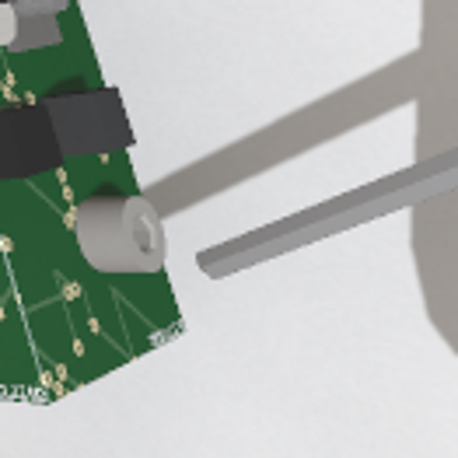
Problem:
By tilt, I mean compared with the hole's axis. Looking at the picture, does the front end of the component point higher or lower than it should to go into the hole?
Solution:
lower

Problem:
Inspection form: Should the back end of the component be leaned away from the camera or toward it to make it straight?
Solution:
The back end should be leaned 7° away from the camera.

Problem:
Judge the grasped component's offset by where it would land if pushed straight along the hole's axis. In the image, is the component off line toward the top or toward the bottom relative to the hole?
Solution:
Toward the bottom

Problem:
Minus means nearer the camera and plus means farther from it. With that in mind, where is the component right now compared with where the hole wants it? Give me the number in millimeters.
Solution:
+1.1 mm

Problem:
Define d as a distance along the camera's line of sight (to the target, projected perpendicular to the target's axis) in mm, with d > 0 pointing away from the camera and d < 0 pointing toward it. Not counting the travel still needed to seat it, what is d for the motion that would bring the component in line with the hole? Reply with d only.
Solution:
-1.1
